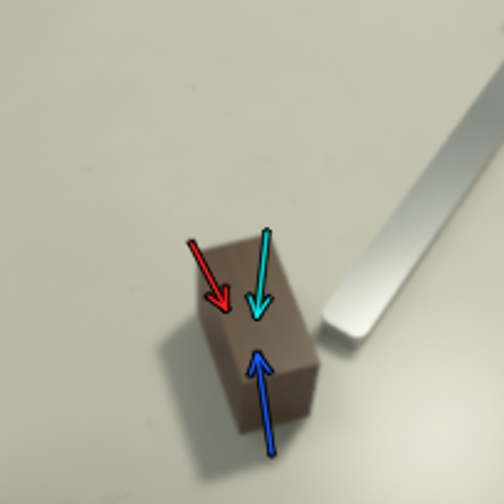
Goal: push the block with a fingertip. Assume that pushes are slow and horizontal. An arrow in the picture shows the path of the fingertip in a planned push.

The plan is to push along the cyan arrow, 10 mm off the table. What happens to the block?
It slides along with almost no turn.
